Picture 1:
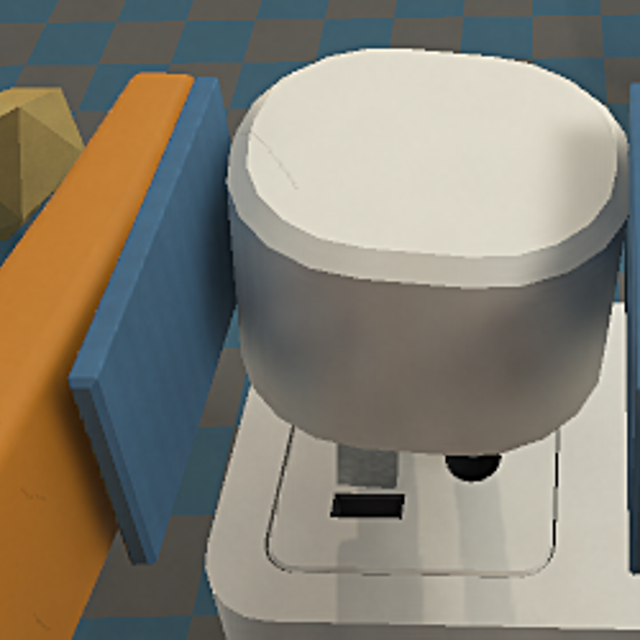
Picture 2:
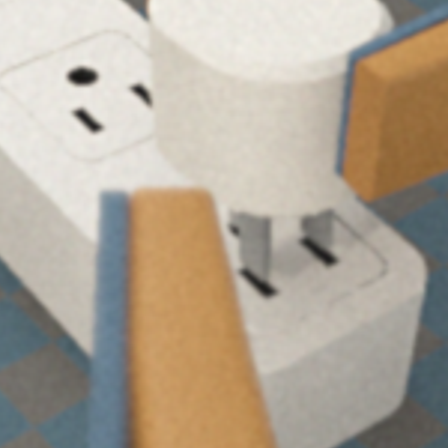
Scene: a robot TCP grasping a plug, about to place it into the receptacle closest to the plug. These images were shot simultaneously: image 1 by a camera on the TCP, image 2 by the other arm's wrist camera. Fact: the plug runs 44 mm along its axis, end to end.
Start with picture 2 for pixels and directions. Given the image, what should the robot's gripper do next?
Tilt the plug's tail end 3.7 deg right and 4.4 deg toward the camera, pivoting on its leading end. Shift the plug 0.7 mm right and 0.6 mm away from the camera. Then guide it straight in.
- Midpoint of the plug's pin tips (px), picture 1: (421,436)
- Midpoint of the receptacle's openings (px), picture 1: (421,456)
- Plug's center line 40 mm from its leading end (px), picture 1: (433,178)
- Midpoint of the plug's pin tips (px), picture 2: (265,239)
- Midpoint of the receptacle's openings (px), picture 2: (268,247)
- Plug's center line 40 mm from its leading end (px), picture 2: (268,29)
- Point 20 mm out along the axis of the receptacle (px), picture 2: (278,155)
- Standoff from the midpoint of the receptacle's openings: 2.4 mm
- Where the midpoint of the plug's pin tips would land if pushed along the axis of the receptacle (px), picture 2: (264,249)
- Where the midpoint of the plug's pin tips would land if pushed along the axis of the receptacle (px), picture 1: (423,449)
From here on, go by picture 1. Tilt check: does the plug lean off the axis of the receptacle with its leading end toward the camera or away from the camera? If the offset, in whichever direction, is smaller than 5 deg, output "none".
none
